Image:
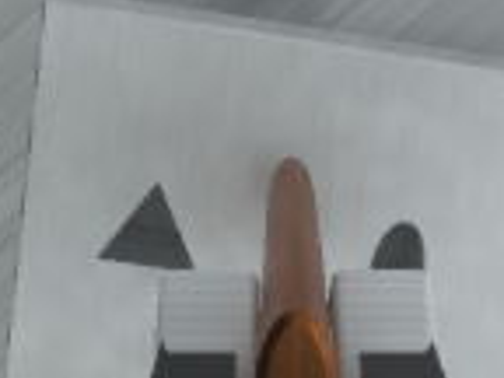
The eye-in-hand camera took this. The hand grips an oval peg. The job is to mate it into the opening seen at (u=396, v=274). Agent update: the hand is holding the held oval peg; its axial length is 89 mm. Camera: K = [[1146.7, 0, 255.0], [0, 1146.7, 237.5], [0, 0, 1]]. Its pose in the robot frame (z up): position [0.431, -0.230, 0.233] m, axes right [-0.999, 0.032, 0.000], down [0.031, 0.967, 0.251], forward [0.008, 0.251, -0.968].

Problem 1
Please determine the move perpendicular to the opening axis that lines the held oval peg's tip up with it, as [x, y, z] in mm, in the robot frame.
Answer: [-18.1, 12.9, 0.0]

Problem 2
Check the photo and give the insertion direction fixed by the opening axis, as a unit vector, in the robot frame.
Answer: [0.00, 0.00, -1.00]

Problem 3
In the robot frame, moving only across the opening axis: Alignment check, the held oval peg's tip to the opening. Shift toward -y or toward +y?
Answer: +y

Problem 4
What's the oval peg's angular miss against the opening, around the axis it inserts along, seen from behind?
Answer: 8.8 degrees counterclockwise

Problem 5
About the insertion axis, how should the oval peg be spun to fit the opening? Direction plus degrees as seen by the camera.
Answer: CW 8.8°

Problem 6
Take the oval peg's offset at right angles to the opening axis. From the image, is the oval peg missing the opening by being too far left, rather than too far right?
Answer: Yes

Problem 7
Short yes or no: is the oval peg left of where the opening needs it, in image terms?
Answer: Yes

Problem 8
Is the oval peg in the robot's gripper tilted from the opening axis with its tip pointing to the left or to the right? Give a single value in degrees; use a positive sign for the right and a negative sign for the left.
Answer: 1.1

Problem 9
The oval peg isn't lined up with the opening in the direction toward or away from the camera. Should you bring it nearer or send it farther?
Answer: Farther

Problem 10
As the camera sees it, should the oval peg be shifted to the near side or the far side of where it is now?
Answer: the far side
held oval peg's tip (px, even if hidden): (291, 208)
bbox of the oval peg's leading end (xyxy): [273, 163, 309, 251]
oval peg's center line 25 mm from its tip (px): (292, 243)
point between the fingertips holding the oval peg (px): (293, 301)
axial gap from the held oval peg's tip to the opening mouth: 1 mm
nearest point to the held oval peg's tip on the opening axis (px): (397, 276)
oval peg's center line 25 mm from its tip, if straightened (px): (296, 245)
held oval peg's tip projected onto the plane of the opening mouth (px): (291, 206)
